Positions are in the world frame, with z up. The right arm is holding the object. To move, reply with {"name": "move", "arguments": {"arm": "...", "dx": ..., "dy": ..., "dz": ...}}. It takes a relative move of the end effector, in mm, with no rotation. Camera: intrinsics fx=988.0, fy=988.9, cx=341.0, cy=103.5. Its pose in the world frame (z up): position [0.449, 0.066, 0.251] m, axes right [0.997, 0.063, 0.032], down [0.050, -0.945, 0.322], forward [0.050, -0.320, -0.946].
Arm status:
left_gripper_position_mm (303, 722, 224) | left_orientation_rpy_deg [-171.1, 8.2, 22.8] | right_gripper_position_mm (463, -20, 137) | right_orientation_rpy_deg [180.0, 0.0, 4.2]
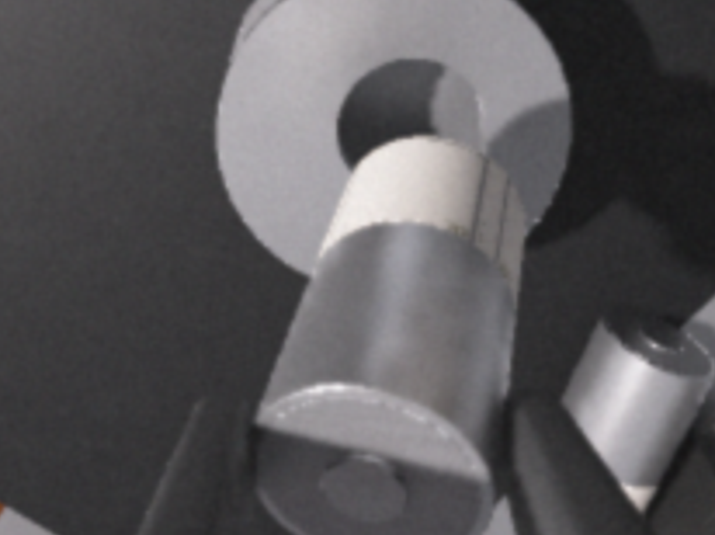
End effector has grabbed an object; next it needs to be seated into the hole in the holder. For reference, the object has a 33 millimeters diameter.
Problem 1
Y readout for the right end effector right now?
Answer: -20 mm
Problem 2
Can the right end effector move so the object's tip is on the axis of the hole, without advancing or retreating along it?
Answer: {"name": "move", "arguments": {"arm": "right", "dx": 0, "dy": 0, "dz": 0}}
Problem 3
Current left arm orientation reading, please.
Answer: [-171.1, 8.2, 22.8]
